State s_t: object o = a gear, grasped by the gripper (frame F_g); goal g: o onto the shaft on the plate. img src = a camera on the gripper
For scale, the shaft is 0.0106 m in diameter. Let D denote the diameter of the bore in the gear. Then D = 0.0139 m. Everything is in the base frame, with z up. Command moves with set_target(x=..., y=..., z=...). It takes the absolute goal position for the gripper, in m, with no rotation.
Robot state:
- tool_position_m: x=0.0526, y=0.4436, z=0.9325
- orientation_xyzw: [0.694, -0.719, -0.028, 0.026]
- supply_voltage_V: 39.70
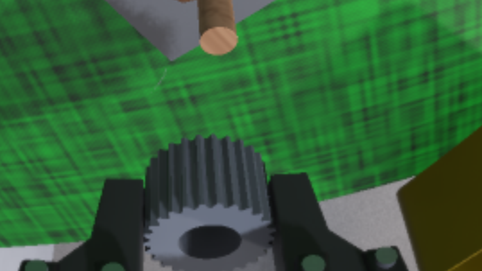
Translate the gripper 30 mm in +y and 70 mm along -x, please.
set_target(x=-0.0174, y=0.4736, z=0.9325)
